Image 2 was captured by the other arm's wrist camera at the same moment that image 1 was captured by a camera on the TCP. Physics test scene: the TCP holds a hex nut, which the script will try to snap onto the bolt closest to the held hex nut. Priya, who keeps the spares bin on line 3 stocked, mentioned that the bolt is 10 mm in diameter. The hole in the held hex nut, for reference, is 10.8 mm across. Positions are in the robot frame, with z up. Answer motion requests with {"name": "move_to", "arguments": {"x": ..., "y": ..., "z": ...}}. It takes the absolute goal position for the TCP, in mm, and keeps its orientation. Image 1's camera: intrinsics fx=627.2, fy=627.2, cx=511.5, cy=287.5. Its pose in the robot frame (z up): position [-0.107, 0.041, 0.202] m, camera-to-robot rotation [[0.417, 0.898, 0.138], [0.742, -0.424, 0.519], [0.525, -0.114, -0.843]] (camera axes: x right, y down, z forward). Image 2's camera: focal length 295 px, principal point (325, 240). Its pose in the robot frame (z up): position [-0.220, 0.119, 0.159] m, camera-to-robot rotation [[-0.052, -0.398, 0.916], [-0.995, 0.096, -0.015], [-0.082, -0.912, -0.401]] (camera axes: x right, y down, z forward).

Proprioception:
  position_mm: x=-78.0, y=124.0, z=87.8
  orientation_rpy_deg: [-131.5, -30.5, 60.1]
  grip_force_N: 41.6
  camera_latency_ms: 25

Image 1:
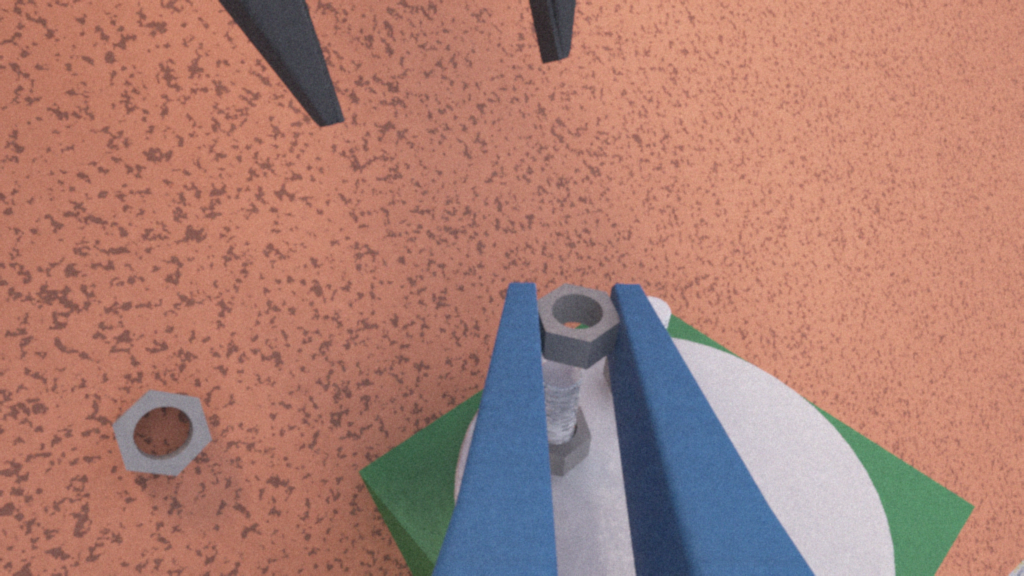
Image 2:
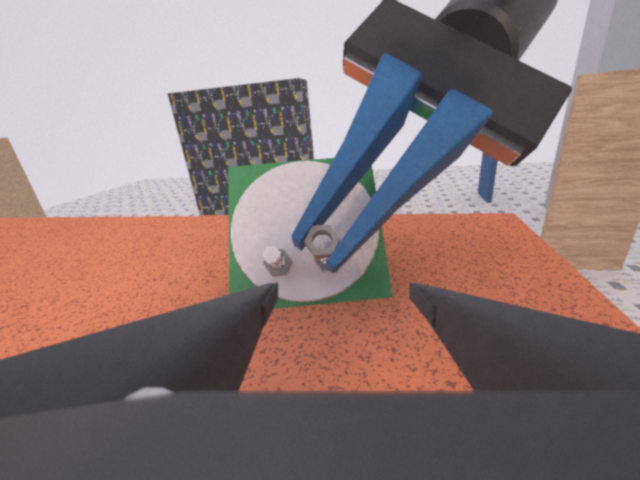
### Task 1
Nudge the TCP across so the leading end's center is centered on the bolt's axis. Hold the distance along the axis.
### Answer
{"name": "move_to", "arguments": {"x": -78.3, "y": 121.1, "z": 87.5}}
